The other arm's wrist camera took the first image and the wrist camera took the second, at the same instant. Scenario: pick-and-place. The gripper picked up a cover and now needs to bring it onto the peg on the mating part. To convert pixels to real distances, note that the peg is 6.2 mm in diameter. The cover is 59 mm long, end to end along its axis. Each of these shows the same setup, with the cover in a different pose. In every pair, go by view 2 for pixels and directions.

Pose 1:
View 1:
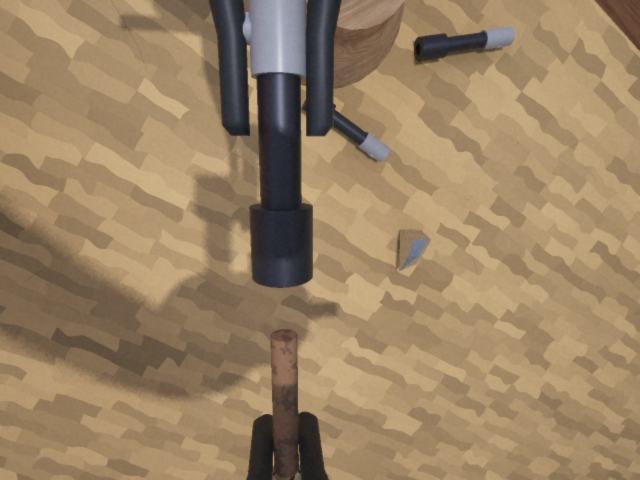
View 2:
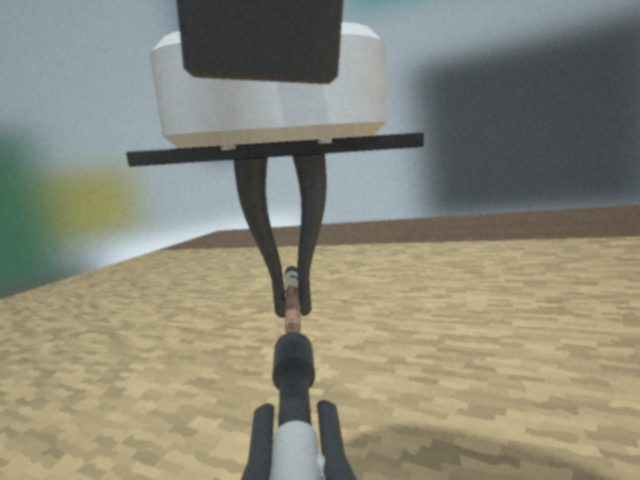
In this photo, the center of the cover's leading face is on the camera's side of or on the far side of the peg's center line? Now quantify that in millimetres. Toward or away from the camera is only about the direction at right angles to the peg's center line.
0.0 mm
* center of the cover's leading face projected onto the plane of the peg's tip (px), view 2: (292, 329)

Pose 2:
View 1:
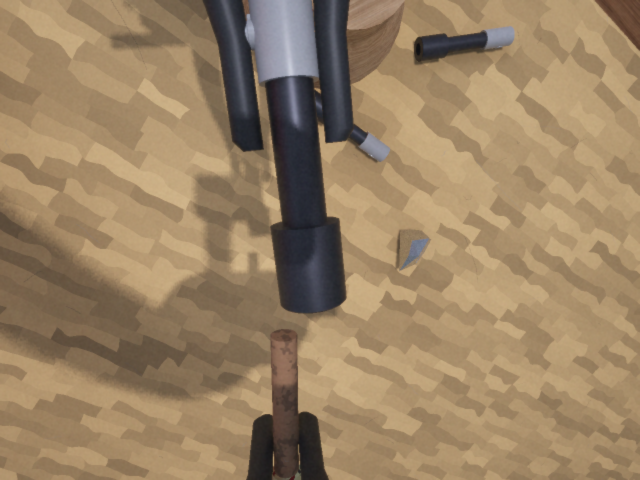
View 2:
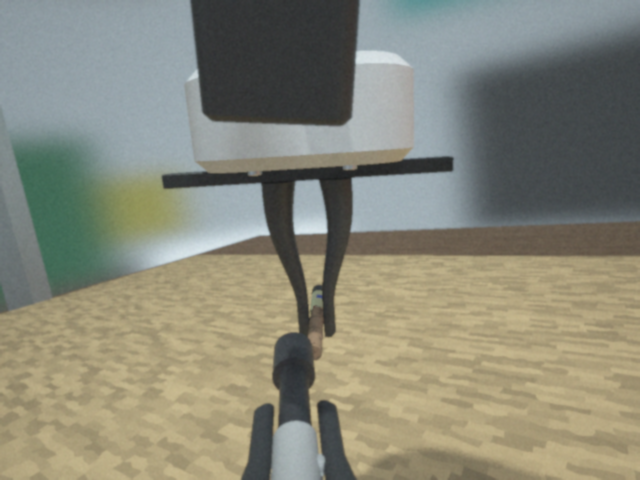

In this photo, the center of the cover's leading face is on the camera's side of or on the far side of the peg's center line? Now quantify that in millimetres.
camera's side, 7.8 mm
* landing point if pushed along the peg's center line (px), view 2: (296, 332)

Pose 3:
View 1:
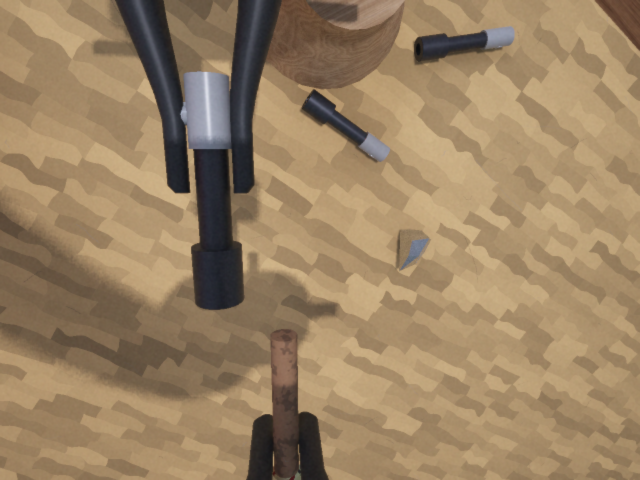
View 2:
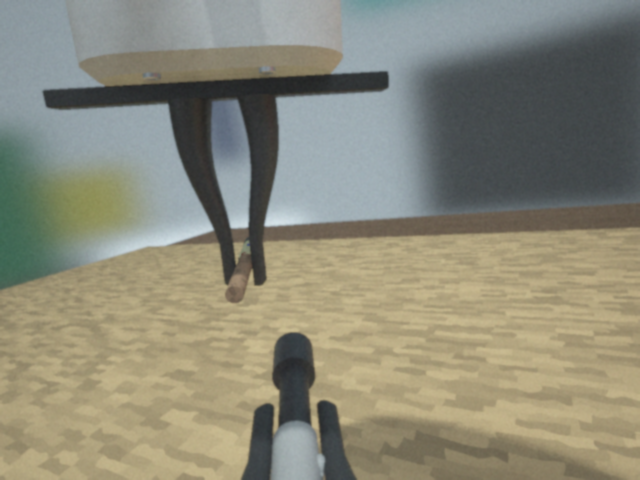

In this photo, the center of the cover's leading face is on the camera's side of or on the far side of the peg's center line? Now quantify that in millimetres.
far side, 17.5 mm
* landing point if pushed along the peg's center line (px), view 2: (293, 348)

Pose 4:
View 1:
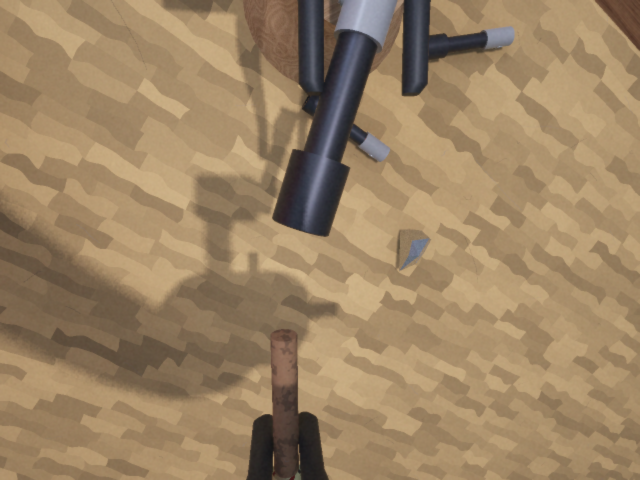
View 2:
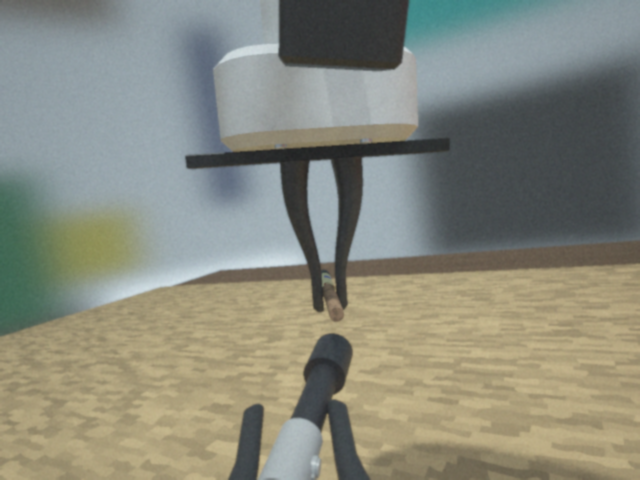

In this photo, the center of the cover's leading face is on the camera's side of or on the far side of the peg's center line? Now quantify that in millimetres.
far side, 2.6 mm
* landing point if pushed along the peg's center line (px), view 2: (327, 323)

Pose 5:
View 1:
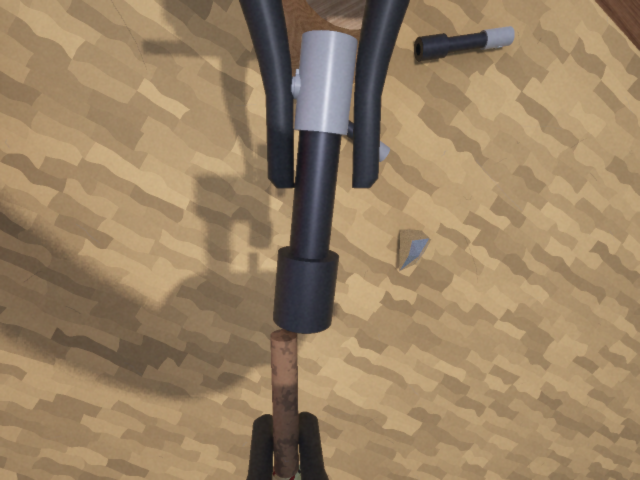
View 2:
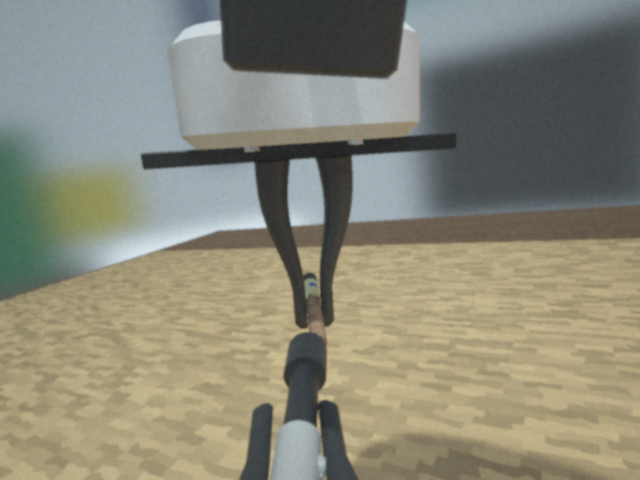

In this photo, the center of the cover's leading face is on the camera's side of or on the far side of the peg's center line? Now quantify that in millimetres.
camera's side, 0.6 mm
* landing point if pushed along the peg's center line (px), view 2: (307, 343)
